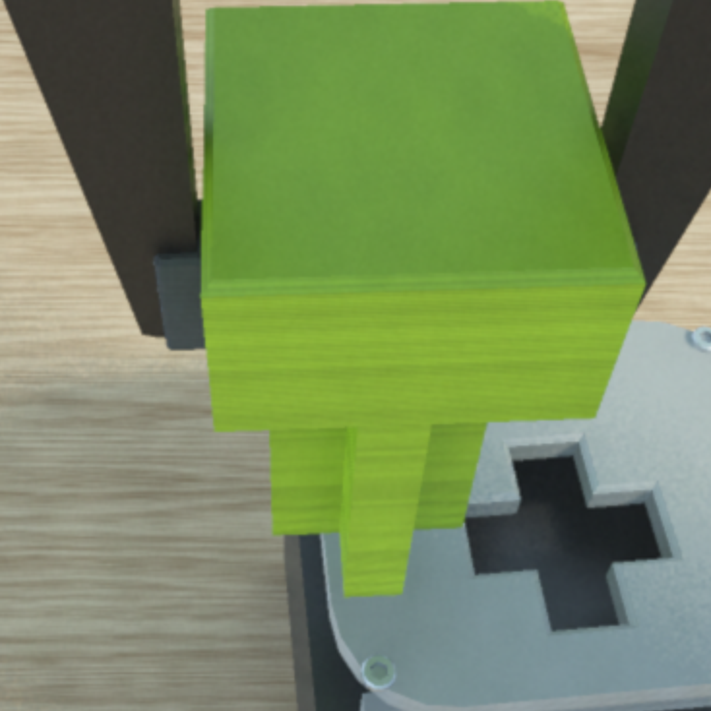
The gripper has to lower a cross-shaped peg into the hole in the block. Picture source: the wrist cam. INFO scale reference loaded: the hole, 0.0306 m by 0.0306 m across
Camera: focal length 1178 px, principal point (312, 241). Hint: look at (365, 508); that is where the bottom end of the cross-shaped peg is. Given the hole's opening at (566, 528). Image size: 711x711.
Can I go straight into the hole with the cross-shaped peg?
No. Turn the cross-shaped peg 3 deg counterclockwise, as seen from its tail end. Move the cross-shaped peg 29.2 mm right and 12.2 mm farther from the camera. Then slide it straight in.
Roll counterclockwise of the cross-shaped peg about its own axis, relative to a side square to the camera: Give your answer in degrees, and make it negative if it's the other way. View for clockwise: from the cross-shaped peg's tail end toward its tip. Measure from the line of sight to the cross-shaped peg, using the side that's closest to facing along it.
10
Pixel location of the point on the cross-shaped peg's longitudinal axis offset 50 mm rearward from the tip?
(386, 298)
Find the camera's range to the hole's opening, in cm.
18.9 cm
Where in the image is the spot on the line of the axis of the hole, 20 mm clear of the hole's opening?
(593, 462)
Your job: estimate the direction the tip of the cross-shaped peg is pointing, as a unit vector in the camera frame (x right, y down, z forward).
[-0.01, 0.64, 0.77]
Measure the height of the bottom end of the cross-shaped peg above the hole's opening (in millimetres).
10.8 mm
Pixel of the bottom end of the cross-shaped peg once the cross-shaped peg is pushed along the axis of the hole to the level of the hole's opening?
(361, 542)
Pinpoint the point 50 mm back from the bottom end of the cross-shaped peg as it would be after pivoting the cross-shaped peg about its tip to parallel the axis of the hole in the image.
(388, 298)
